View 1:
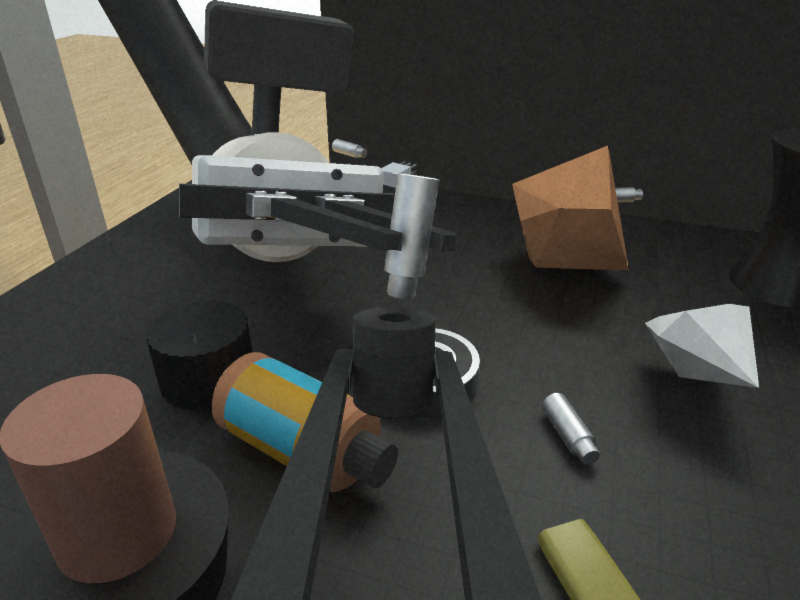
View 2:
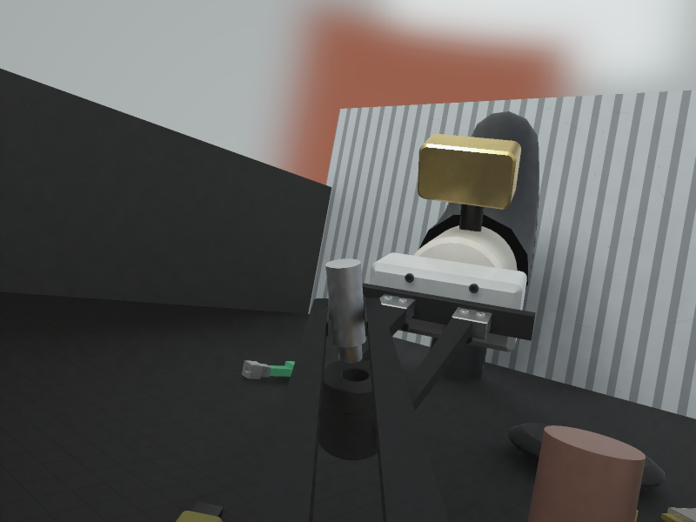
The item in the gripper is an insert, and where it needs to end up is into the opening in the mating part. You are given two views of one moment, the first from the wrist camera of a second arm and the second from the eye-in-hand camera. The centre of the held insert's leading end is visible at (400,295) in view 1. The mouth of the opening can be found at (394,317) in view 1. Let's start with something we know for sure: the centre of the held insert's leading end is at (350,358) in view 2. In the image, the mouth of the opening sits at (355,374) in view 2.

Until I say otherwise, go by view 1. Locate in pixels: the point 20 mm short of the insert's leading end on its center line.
(412,219)
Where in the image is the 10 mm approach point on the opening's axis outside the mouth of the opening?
(395,279)
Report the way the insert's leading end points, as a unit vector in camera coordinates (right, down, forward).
[-0.15, 0.97, 0.21]
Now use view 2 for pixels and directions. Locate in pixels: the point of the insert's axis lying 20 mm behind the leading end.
(345,297)
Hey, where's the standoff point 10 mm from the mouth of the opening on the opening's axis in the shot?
(356,345)
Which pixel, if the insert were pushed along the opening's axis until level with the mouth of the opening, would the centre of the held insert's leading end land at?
(349,374)
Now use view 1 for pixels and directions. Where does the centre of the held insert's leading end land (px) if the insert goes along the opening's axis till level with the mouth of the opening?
(400,316)
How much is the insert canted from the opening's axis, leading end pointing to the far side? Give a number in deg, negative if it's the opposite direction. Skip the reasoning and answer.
-1.5
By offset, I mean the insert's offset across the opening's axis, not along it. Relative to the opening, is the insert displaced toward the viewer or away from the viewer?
Away from the viewer
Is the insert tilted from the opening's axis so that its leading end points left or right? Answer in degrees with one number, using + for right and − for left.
-6.9
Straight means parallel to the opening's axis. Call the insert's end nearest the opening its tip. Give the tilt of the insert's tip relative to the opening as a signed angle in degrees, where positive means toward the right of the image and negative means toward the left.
-6.9°
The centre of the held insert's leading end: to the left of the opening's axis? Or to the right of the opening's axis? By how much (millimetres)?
1.4 mm right
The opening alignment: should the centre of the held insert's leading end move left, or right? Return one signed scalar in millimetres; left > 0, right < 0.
+1.4
